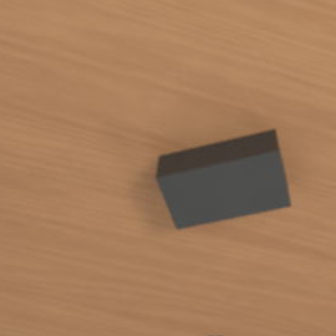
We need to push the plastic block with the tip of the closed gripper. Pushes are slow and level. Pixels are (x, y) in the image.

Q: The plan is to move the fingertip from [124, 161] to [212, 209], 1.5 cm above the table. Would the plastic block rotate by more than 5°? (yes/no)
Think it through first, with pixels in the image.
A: In the image, it goes mostly right.
The center of mass is at [224, 180]. Projected to the push's height, it's at [224, 185].
The push's line passes below the center of mass.
Pushing right, below the center of mass, turns it counterclockwise.
Answer: yes
